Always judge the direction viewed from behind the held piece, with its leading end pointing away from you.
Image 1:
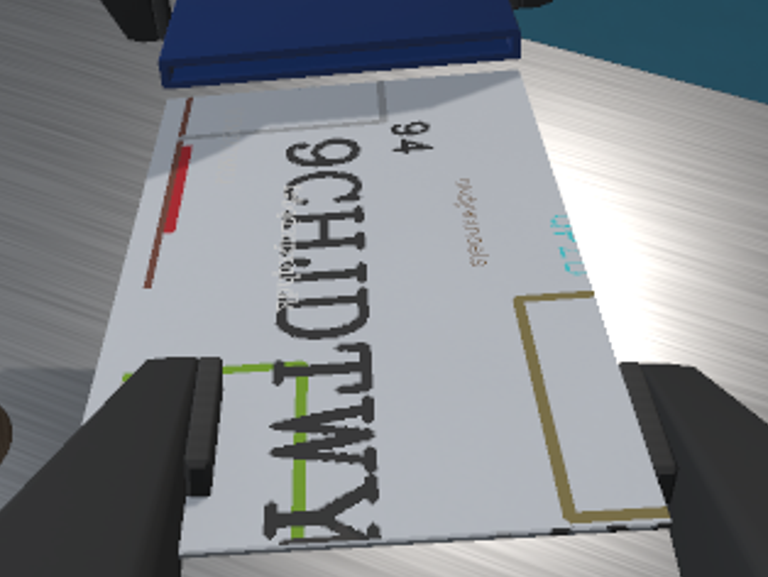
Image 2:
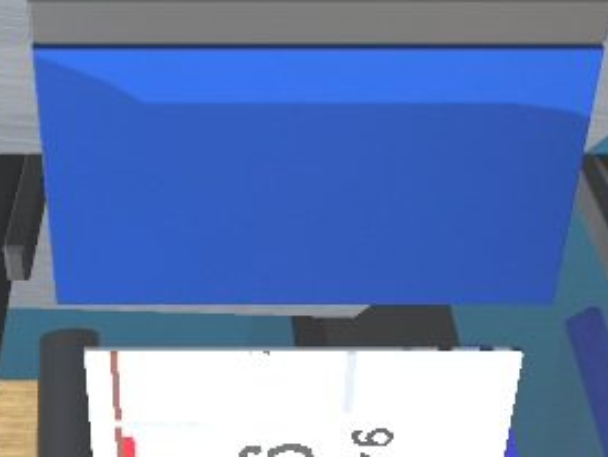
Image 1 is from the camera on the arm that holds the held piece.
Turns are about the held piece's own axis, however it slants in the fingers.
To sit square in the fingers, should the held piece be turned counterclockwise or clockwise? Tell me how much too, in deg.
Clockwise, 6°
